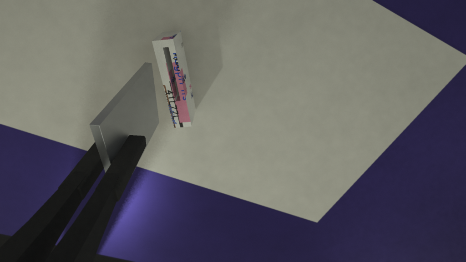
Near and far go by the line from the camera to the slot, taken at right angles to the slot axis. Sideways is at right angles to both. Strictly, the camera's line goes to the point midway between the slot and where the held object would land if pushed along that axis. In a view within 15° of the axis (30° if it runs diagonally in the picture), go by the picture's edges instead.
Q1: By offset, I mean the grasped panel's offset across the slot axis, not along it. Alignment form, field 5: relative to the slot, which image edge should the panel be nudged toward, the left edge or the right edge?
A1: Right edge
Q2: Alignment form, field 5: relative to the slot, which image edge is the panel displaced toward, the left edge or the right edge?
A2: Left edge
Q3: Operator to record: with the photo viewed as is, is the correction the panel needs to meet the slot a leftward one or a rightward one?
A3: Rightward
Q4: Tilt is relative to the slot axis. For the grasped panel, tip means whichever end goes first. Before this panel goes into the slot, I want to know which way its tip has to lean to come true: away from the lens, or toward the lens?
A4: Away from the lens
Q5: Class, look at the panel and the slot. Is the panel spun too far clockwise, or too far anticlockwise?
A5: clockwise
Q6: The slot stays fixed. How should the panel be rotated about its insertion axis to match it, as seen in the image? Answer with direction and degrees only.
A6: counterclockwise 9.7 degrees
